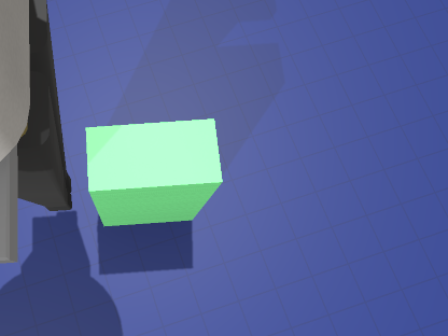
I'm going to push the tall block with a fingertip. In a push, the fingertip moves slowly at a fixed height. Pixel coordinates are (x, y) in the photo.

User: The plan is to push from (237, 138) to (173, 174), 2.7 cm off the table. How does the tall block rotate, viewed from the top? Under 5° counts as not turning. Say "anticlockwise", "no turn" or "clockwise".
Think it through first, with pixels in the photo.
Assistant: In the photo, it goes mostly left.
The center of mass is at (148, 182). Projected to the push's height, it's at (148, 188).
The push's line passes through the center of mass.
Pushing left, through the center of mass, slides it with almost no turn.
Answer: no turn
